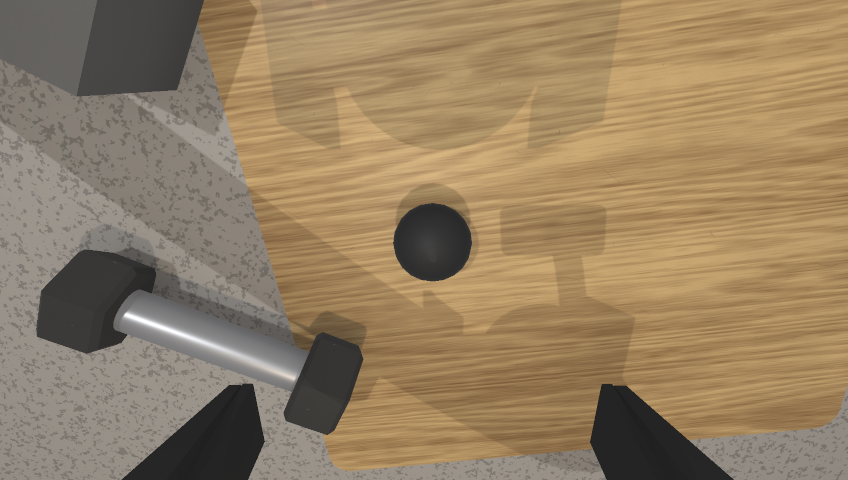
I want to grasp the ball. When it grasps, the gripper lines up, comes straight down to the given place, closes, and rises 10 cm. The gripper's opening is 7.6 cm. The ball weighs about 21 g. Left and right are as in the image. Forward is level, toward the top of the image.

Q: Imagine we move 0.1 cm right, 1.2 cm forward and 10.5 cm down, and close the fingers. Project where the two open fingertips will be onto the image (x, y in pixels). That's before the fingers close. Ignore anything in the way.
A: (345, 215) and (512, 215)

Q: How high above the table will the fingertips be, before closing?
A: 4.3 cm

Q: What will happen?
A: The fingers miss it, and close on air.

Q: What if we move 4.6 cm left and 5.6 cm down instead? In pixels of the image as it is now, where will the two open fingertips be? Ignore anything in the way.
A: (189, 290) and (403, 290)

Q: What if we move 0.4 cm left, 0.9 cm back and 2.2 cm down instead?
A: (281, 376) and (547, 376)

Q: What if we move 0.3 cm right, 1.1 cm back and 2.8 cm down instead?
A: (312, 367) and (564, 367)
